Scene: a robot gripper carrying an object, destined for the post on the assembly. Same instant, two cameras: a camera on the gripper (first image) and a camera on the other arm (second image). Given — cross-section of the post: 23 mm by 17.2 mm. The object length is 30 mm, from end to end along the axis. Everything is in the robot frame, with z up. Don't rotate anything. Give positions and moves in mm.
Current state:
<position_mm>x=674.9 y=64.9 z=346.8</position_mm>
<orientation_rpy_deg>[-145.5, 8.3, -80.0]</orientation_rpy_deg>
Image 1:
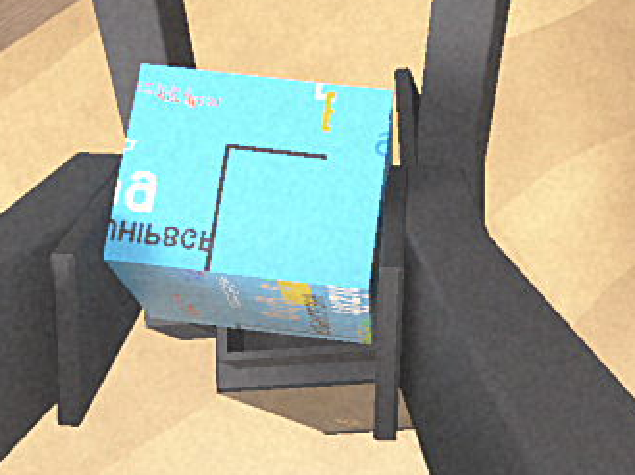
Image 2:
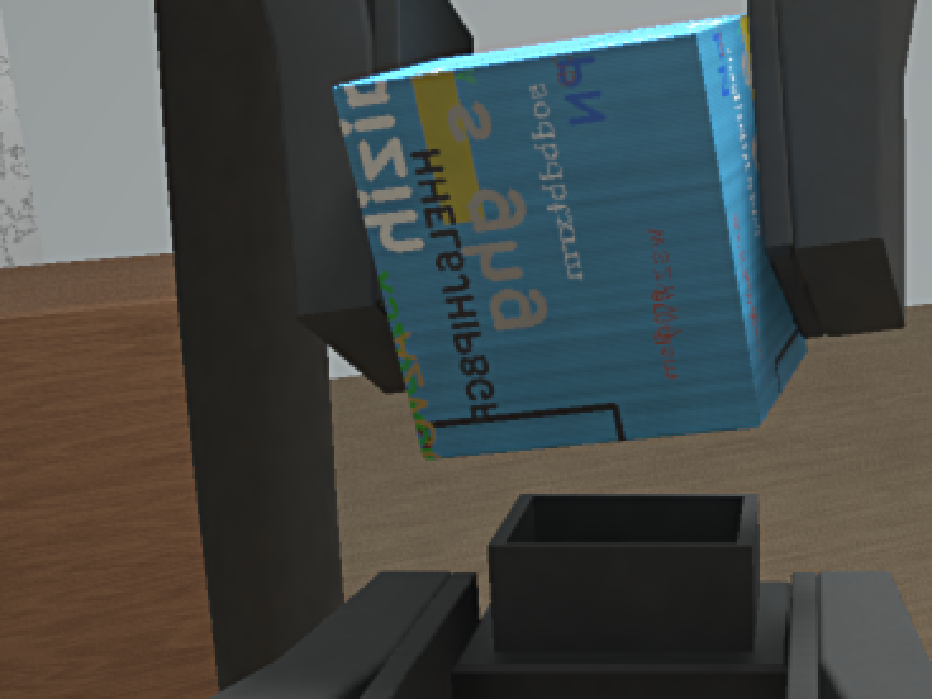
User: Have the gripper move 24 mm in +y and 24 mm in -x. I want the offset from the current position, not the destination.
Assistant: x=-24.0 y=24.0 z=0.0

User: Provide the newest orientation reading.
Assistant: [-145.5, 8.3, -80.0]
